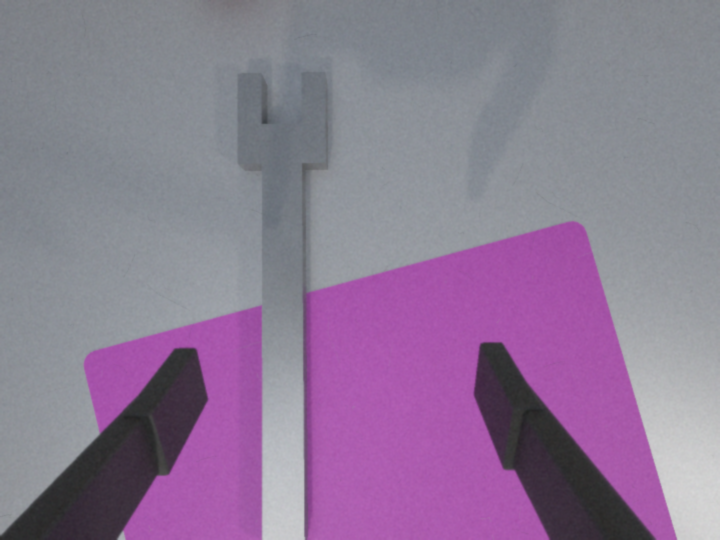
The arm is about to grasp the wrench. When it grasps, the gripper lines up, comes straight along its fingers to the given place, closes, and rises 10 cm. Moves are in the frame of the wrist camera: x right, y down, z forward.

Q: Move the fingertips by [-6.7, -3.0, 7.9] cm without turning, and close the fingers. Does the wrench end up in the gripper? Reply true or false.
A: true

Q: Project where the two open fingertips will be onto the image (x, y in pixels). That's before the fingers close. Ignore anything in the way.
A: [146, 287] and [322, 284]
